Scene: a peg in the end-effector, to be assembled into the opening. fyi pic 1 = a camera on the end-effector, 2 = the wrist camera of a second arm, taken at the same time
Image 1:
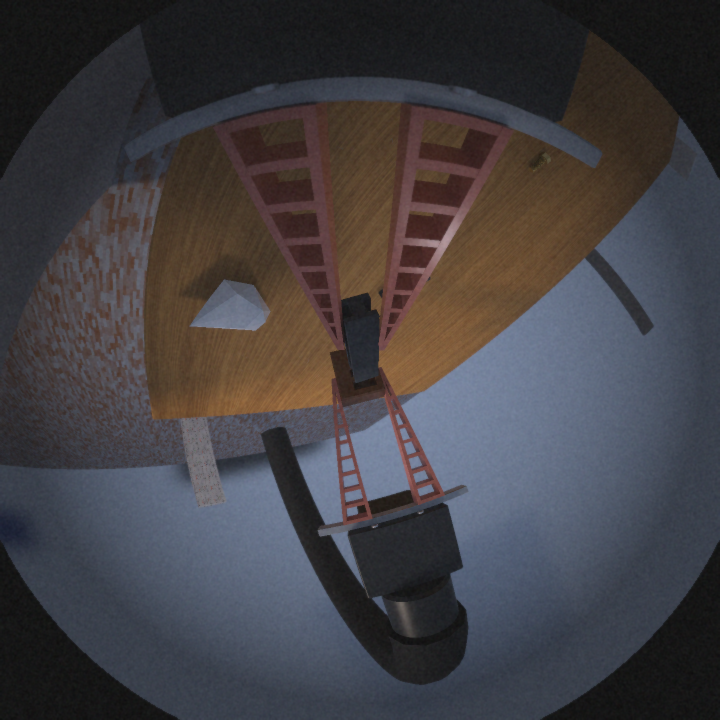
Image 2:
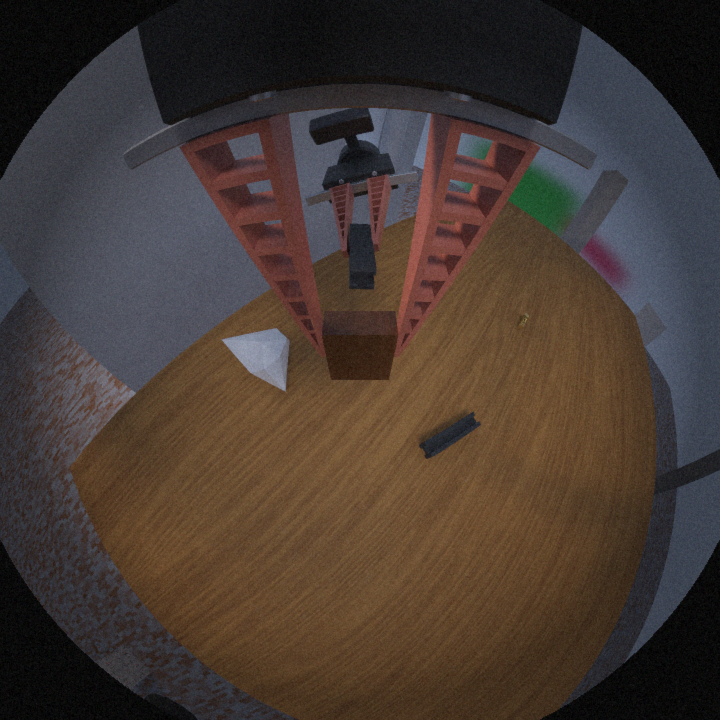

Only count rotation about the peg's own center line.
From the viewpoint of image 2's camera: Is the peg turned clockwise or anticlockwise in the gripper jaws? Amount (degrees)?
Clockwise, 19°
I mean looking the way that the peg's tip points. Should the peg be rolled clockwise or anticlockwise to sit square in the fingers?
Clockwise
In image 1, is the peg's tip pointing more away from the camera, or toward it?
Away
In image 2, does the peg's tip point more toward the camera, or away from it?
Toward
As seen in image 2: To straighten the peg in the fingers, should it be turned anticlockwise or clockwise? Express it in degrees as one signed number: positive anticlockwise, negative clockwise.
19
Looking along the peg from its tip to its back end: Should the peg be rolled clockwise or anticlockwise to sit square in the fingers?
Anticlockwise
